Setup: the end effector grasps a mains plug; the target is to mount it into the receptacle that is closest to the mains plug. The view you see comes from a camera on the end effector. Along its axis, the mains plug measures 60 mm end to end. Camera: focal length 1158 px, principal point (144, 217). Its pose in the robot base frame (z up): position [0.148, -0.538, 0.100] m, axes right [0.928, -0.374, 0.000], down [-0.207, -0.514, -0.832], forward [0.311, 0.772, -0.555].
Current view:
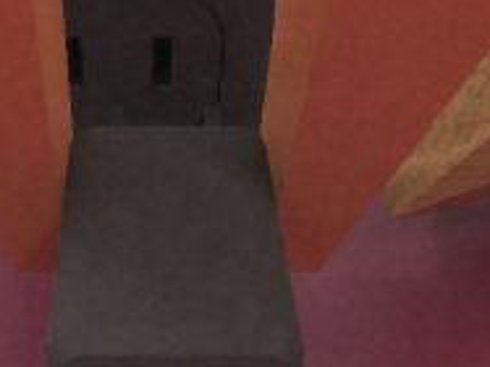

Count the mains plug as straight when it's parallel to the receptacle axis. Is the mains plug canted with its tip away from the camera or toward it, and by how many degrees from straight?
Tip away from the camera, 2.1°
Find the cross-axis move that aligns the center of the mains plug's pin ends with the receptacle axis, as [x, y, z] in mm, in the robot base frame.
[-6.1, 2.4, 5.2]
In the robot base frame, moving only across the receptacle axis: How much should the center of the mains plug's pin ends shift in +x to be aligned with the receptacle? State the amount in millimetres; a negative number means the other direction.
-6
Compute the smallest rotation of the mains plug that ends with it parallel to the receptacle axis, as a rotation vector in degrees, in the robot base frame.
[2, -1, 0]
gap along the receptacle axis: 8 mm
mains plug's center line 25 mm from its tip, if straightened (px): (167, 229)
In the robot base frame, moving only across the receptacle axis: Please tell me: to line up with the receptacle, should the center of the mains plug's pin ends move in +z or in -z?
+z
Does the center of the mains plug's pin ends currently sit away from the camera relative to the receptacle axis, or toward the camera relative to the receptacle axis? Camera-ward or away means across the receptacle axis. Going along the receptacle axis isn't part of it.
away
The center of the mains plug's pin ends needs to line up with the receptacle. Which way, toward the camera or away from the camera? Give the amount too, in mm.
5 mm toward
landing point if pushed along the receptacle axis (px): (163, 97)
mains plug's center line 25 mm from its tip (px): (167, 223)
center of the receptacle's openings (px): (117, 63)
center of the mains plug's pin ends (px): (164, 126)
